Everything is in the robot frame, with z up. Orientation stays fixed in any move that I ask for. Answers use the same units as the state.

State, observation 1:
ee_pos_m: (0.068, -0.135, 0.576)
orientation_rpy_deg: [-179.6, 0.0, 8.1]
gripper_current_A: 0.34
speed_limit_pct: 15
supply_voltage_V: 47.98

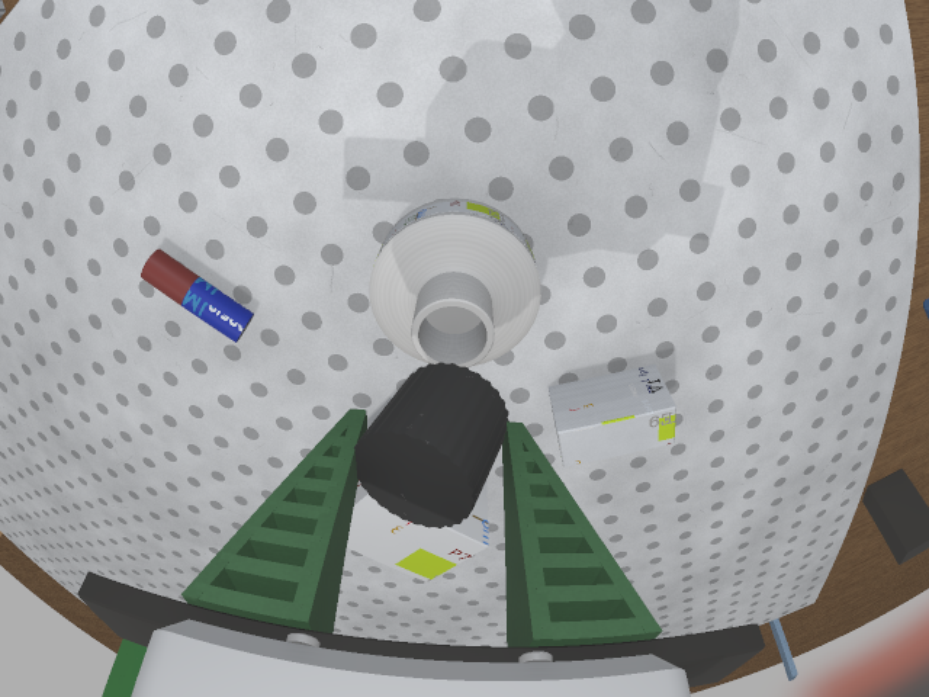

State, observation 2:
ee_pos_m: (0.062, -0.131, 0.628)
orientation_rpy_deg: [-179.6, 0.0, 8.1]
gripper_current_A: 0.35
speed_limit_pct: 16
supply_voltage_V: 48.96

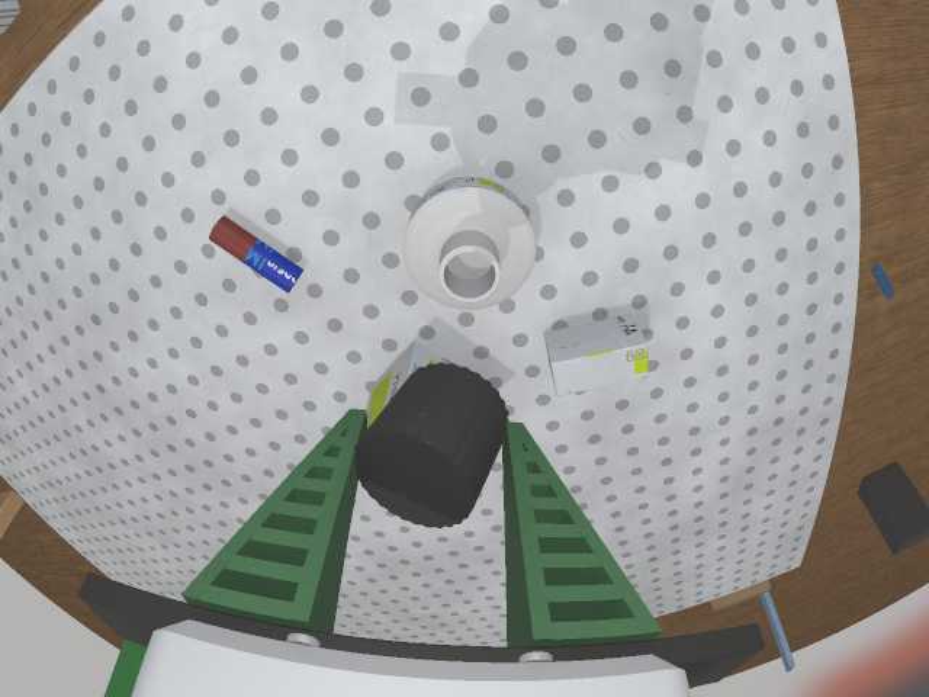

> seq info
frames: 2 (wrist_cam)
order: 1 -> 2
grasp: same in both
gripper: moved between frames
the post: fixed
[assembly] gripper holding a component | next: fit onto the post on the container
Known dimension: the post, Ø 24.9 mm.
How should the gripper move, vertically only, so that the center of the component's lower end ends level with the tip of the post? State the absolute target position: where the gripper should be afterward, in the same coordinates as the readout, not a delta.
(0.062, -0.131, 0.552)
